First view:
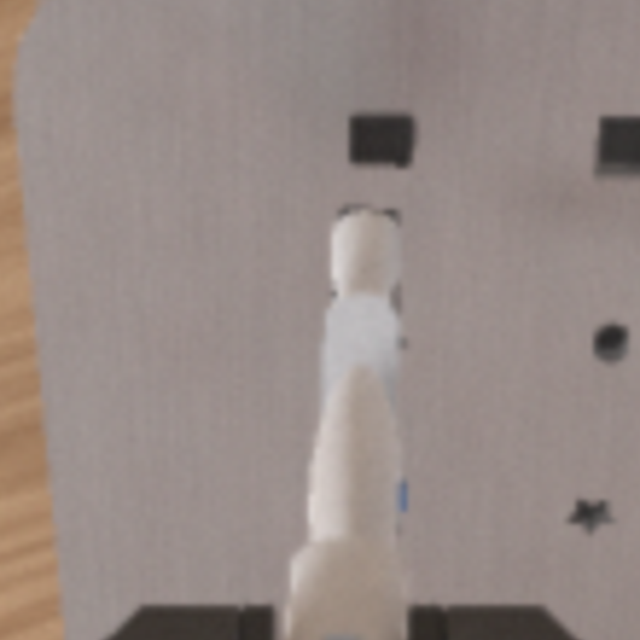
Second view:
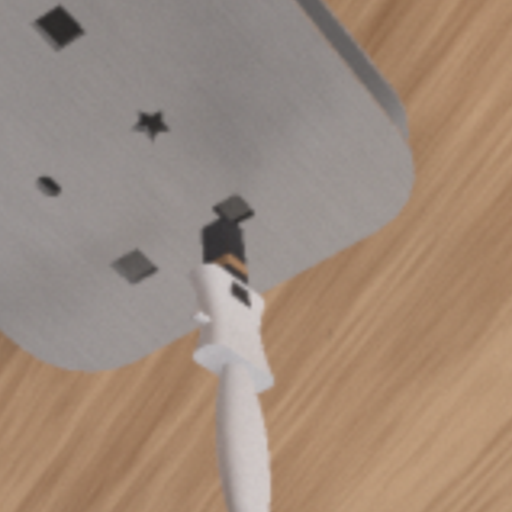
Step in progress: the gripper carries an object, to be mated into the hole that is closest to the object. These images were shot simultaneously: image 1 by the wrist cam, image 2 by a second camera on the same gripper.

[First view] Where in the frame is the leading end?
[368, 234]
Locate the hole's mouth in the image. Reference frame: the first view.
[382, 140]
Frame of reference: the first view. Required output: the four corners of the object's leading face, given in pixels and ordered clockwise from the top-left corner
[338, 206], [399, 207], [398, 262], [338, 260]
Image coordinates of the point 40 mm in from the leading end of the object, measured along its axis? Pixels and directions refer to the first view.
[352, 546]
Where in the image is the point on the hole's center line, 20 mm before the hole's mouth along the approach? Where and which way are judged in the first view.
[377, 309]
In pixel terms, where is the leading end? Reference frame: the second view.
[221, 228]
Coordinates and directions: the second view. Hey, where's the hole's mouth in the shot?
[233, 210]
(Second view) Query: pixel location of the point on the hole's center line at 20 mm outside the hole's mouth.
[225, 307]
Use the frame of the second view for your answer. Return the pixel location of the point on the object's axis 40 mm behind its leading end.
[246, 497]
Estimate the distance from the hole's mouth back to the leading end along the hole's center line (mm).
7.5 mm
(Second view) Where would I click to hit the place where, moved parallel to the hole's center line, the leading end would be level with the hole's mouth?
[224, 194]
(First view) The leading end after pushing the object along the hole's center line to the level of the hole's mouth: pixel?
[370, 174]
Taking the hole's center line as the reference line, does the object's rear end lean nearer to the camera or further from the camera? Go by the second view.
Further
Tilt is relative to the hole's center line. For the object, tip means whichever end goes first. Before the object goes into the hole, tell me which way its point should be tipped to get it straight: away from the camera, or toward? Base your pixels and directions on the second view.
Away
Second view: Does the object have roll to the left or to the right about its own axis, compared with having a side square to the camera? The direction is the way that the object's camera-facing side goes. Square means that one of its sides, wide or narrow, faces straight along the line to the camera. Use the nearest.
Left
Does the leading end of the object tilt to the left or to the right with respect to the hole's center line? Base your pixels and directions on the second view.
Left
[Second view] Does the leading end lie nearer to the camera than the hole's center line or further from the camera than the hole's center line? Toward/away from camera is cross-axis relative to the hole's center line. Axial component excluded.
Nearer
